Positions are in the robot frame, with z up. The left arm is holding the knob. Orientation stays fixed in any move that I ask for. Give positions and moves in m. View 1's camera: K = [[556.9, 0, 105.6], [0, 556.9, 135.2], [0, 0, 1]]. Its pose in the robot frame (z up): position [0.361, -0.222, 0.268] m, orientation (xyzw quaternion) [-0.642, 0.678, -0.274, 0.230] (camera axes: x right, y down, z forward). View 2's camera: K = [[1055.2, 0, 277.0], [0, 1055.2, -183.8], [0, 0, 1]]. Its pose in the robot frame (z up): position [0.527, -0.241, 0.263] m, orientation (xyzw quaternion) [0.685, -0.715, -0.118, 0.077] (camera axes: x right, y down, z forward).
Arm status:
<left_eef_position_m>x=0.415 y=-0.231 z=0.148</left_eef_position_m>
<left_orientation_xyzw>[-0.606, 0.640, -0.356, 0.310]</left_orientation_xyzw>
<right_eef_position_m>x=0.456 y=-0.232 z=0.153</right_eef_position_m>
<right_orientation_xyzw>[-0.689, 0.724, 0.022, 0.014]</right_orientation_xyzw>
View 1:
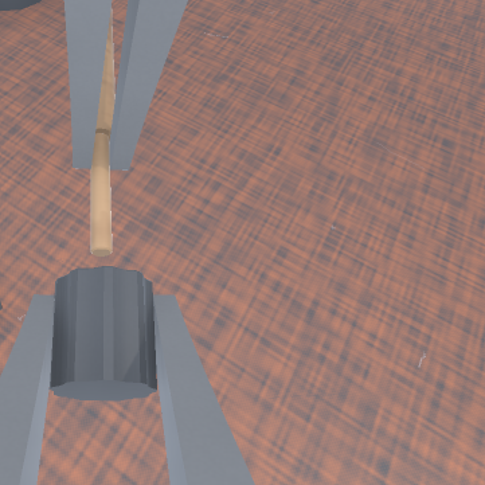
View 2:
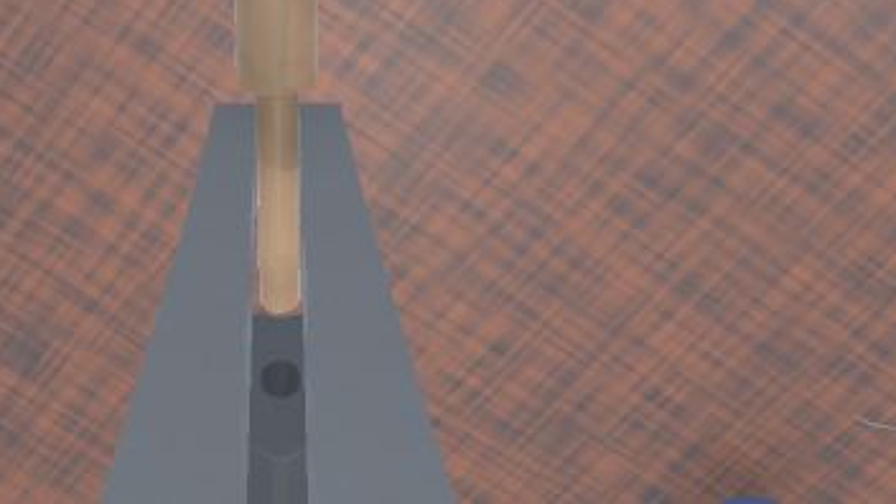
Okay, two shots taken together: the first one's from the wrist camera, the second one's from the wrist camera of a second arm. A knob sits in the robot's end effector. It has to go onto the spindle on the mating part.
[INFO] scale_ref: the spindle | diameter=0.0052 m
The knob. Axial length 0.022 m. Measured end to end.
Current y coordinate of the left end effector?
-0.231
